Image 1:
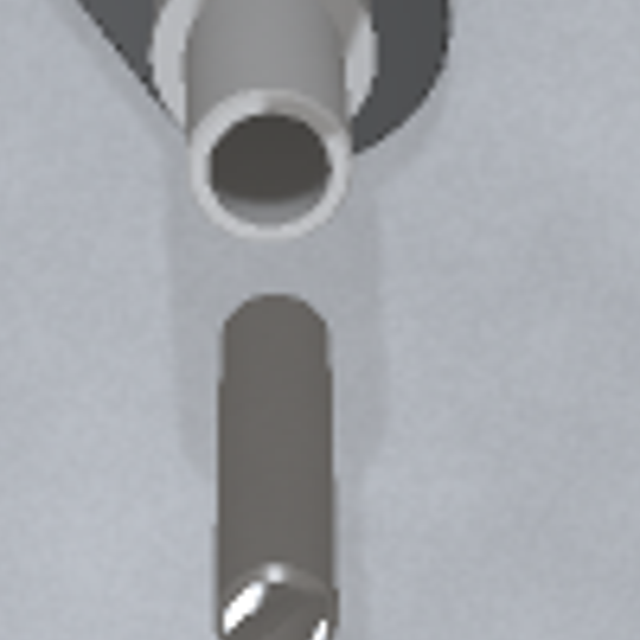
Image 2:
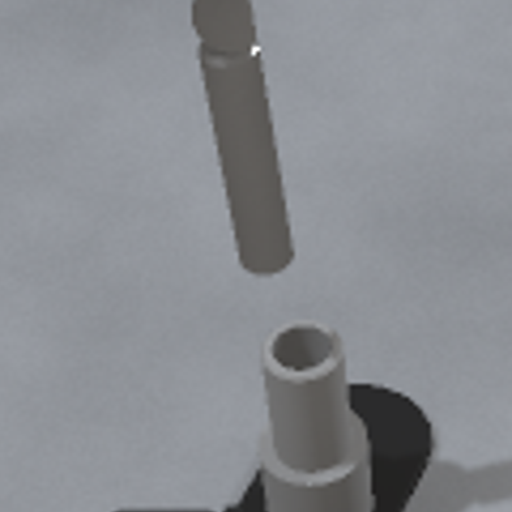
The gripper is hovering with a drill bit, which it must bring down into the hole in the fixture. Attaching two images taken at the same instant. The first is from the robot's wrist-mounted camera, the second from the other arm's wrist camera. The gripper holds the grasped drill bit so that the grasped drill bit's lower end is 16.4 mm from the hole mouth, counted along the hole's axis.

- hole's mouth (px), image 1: [269, 170]
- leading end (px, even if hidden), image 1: [275, 337]
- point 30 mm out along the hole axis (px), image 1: [281, 401]
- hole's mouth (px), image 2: [301, 347]
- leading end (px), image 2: [267, 259]
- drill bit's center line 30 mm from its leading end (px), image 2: [227, 44]
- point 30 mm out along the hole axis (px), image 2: [279, 158]
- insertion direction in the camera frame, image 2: [0.00, 0.68, 0.73]
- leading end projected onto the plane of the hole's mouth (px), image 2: [280, 358]
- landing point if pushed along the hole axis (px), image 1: [269, 216]
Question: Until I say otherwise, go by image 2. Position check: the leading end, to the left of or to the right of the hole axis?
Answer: left
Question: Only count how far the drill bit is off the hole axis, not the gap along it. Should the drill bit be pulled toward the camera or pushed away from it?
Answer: pushed
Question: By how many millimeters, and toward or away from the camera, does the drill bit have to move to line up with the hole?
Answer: 1.2 mm away from the camera.
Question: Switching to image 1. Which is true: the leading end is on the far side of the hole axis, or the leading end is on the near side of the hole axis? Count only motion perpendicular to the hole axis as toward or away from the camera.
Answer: far side
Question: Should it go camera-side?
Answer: Yes.
